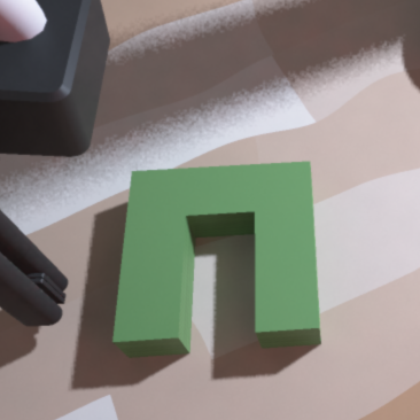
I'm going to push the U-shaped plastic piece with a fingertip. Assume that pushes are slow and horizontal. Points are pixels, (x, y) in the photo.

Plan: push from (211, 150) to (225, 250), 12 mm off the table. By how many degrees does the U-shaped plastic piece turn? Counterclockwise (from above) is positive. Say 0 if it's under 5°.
0
